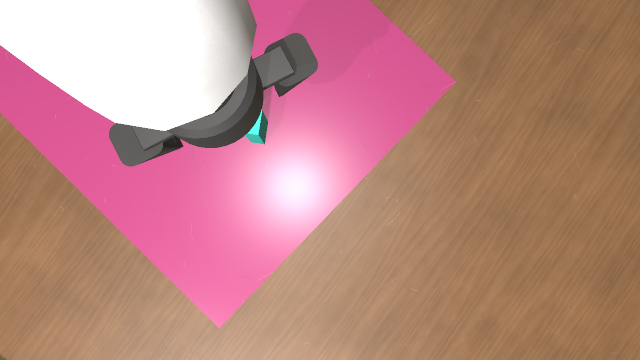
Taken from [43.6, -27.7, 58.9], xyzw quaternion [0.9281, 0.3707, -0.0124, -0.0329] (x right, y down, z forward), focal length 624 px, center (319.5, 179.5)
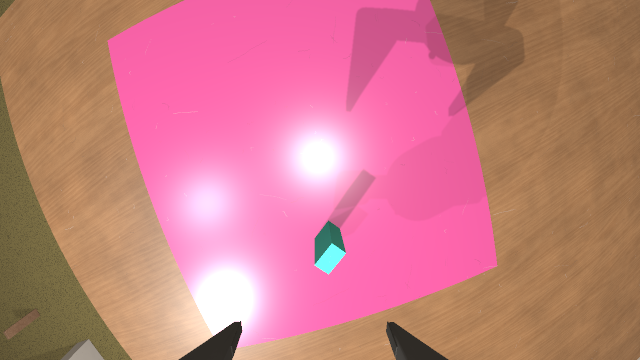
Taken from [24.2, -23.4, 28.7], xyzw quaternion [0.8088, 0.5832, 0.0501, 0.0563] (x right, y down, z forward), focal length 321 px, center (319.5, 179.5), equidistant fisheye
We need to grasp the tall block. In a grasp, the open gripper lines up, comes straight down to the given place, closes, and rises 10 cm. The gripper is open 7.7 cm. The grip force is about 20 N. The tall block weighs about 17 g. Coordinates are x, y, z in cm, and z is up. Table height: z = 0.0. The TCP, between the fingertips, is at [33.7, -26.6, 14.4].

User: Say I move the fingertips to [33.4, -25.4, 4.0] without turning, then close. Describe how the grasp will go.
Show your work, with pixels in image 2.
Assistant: Open fingertips: [280, 248] and [373, 247]
Their height above the table: 4.0 cm
Way in: clear.
The fingers overlap it by 2.2 cm from their tips.
Width at the pads: 2.1 cm
Once gripped, the pads press on it head-on.
Weight: about 17 g
Center of mass: [328, 244], 0.0 cm horizontally from the middle of where it's gripped
The pads can hold that.
Answer: It's held firmly, and lifts cleanly.
